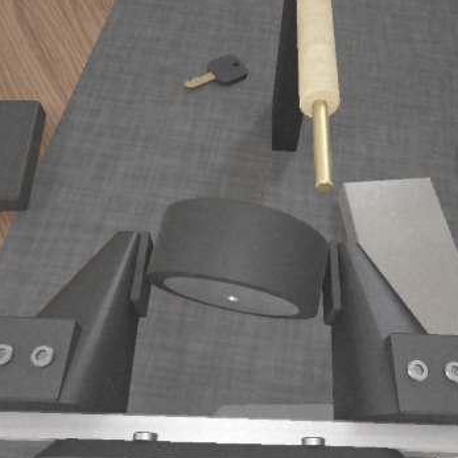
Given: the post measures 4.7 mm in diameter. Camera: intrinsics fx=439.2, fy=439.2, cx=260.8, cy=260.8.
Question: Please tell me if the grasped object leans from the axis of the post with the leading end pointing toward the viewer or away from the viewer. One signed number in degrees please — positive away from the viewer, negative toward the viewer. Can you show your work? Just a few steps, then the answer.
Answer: Leading end at [246, 233]
10 mm back along its center line: [238, 266]
If it were straight, that would be at [245, 264]
The difference has a component of 3.2 px away from the viewer
At about 1.67 px/mm, that's 3.2 / 1.67 = 1.9 mm
Its rear end leans asin(1.9 / 10) = 11° that way, so its leading end points toward the viewer
So: -11
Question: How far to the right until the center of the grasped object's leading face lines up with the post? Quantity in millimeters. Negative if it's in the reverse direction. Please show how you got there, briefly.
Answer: Leading end at [246, 233], post at [324, 187]
Gap along the axis ≈ 6.4 mm
Pushed straight on, it lands at [247, 214]
Its miss has a component of 77.1 px to the left
Scale that way ≈ 3.57 px/mm
Offset = 77.1 / 3.57 = 21.6 mm
So: 21.6
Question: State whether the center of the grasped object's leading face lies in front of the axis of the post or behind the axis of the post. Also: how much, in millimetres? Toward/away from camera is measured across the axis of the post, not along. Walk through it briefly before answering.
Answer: Leading end at [246, 233], post at [324, 187]
Gap along the axis ≈ 6.4 mm
Pushed straight on, it lands at [247, 214]
Its miss has a component of 26.6 px away from the viewer
Scale that way ≈ 2.09 px/mm
Offset = 26.6 / 2.09 = 12.7 mm
So: Behind, 12.7 mm
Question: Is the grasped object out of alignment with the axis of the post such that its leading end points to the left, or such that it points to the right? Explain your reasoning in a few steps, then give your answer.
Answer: Leading end at [246, 233]
10 mm back along its center line: [238, 266]
If it were straight, that would be at [245, 264]
The difference has a component of 6.8 px to the left
At about 3.56 px/mm, that's 6.8 / 3.56 = 1.9 mm
Its rear end leans asin(1.9 / 10) = 11° that way, so its leading end points to the right
So: Right
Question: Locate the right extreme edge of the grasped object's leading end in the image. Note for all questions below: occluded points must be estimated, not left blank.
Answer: [328, 247]
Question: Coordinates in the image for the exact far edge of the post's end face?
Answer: [323, 192]
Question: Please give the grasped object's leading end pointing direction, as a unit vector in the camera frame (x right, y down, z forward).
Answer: [0.20, -0.94, 0.27]
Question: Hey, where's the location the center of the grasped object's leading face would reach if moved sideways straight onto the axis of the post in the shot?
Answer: [325, 207]
